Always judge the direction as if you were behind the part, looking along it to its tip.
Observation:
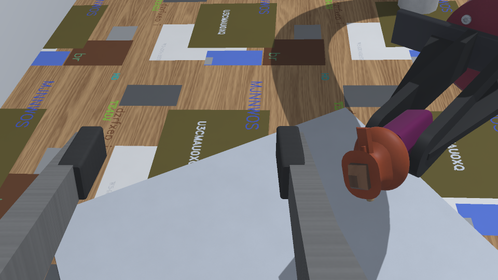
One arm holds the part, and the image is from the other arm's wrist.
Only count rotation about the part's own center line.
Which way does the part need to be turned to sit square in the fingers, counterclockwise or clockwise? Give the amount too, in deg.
counterclockwise, 22°
